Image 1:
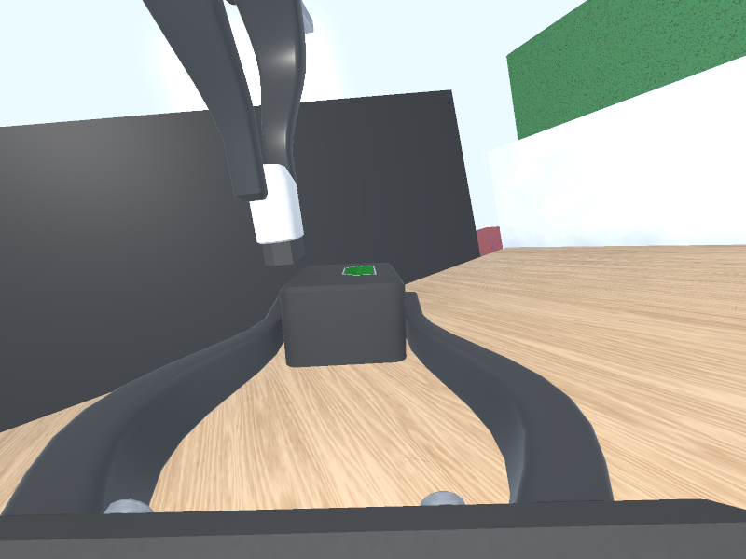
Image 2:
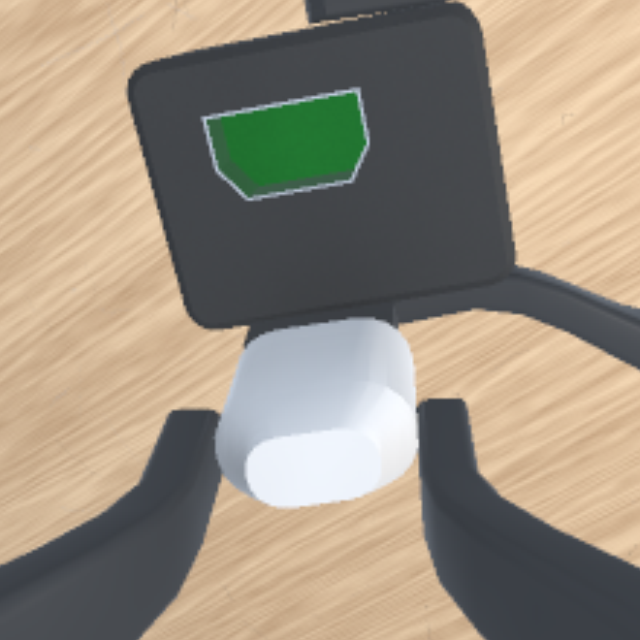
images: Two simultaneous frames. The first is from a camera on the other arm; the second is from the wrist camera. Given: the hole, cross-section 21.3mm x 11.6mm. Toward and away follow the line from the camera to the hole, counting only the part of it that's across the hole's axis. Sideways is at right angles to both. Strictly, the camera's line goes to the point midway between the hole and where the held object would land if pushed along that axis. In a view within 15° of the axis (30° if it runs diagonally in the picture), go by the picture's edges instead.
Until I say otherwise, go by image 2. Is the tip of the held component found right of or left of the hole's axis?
Right
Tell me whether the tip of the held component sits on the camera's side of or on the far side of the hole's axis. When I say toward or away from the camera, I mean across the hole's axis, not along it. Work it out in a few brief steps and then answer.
Image 2: tip at (329, 346), hole at (290, 147)
Image 1: tip at (285, 260), hole at (359, 270)
Let g be the gap along the axis, d the offset away from image 2's camera, and s the offset to the right in image 2
s ≈ 17.9 mm
In image 2 it looks 16.3 mm out along the axis: 0.22 g + 0.93 d - 0.28 s = 16.3
In image 1 it looks 4.9 mm out along the axis: 0.99 g + 0.1 d - 0.12 s = 4.9
Solving: g = 4.9 mm, d = 21.8 mm
=> Far side
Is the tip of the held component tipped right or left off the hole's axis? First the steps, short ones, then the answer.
Tip at (329, 346)
30 mm back along its center line: (316, 449)
If it were straight, that would be at (298, 436)
The difference has a component of 21.5 px right
At about 8.61 px/mm, that's 21.5 / 8.61 = 2.5 mm
Its rear end leans asin(2.5 / 30) = 5° that way, so its tip points left
=> Left
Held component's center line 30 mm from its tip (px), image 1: (271, 179)
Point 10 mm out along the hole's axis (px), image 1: (358, 244)
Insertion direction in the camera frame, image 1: [0.04, 0.98, 0.19]
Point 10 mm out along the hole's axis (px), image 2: (278, 160)
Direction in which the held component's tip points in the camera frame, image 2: [-0.02, -0.40, 0.92]
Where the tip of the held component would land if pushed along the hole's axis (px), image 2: (332, 335)
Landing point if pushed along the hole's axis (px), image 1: (286, 273)
